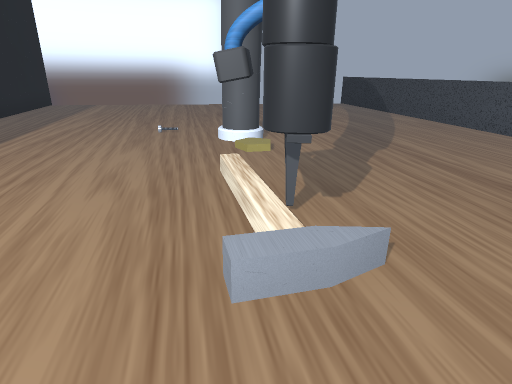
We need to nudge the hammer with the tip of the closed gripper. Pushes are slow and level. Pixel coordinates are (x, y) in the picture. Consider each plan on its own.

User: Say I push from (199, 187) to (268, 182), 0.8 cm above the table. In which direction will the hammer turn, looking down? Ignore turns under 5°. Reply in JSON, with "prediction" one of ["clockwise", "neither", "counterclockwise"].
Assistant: {"prediction": "clockwise"}

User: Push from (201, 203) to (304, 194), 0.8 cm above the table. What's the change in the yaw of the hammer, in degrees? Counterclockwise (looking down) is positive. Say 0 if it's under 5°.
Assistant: -32

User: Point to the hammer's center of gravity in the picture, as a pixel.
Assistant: (287, 246)

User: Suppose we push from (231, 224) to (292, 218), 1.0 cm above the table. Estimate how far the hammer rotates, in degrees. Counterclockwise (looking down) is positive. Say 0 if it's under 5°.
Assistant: -29

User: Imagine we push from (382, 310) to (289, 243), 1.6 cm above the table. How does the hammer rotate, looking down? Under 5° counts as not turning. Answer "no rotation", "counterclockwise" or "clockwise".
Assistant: no rotation
